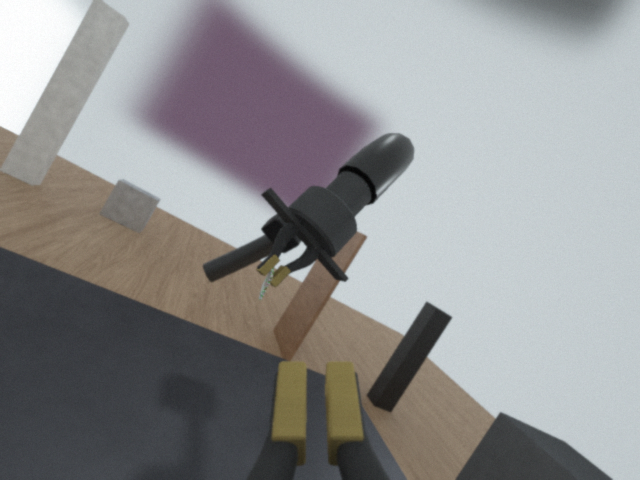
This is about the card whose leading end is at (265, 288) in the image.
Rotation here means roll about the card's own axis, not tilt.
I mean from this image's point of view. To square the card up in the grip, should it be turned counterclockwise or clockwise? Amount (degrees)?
clockwise, 23°
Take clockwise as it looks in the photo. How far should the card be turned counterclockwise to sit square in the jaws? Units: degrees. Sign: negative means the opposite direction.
-23
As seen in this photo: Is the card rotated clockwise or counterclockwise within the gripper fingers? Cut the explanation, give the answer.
counterclockwise
